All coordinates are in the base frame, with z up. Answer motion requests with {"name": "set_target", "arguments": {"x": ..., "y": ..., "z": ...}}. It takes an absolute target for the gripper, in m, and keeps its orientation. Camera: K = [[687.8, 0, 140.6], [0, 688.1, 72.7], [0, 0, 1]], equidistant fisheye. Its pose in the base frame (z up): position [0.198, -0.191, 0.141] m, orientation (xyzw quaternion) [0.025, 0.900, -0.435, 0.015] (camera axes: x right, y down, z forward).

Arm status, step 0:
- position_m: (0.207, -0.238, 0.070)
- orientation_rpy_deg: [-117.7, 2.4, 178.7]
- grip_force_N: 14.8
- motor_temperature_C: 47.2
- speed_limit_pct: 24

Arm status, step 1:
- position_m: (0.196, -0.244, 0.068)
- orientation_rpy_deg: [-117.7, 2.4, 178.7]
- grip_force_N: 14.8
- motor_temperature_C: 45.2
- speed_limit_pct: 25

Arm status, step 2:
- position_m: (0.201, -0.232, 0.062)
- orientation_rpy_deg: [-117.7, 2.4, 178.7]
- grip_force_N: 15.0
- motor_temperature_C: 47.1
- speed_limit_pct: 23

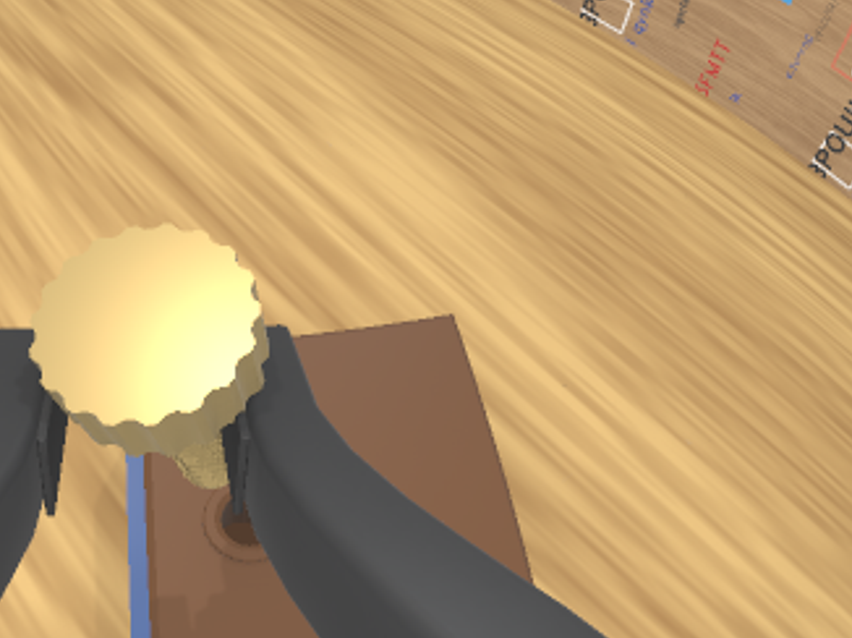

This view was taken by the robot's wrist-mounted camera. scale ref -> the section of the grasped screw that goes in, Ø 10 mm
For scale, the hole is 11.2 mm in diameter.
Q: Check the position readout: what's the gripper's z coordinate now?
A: 0.062 m
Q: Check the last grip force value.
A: 15.0 N
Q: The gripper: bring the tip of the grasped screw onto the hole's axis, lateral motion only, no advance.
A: {"name": "set_target", "arguments": {"x": 0.193, "y": -0.229, "z": 0.062}}
